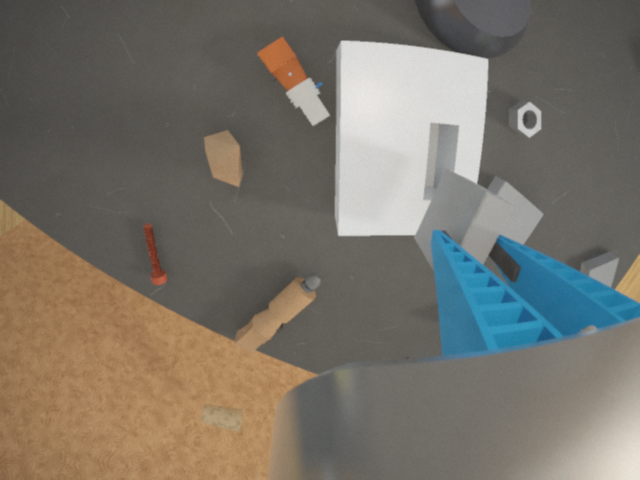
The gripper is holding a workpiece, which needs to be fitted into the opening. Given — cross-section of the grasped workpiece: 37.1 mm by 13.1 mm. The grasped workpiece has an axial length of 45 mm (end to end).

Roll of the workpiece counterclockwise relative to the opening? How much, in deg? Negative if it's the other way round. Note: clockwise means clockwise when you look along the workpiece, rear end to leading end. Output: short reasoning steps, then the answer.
Across its leading end, its midline runs from (425, 239) to (455, 174)
Matched to the opening, that would run from (436, 241) to (444, 171)
So it's rolled about 19° clockwise
=> -19

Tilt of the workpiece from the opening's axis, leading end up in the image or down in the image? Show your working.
Leading end at (440, 207)
30 mm back along its center line: (463, 230)
If it were straight, that would be at (467, 233)
The difference has a component of 3.4 px up in the image
At about 2.33 px/mm, that's 3.4 / 2.33 = 1.5 mm
Its rear end leans asin(1.5 / 30) = 3° that way, so its leading end points down in the image
=> Down

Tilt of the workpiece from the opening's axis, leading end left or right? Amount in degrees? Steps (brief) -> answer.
Leading end at (440, 207)
30 mm back along its center line: (463, 230)
If it were straight, that would be at (467, 233)
The difference has a component of 4.2 px left
At about 2.14 px/mm, that's 4.2 / 2.14 = 2.0 mm
Its rear end leans asin(2.0 / 30) = 4° that way, so its leading end points right
=> 4 degrees right

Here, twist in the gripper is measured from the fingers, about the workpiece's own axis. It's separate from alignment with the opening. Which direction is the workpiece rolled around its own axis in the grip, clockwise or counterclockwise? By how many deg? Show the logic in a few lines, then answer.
Across its leading end, its midline runs from (425, 239) to (455, 174)
Square in the fingers, that would run from (436, 241) to (444, 171)
So it's rolled about 19° clockwise
=> 19 degrees clockwise

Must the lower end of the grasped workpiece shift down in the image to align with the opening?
No

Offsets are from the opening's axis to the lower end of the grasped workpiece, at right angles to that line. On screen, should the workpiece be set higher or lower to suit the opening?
higher
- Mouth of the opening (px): (441, 163)
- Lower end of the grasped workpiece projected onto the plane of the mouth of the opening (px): (432, 200)
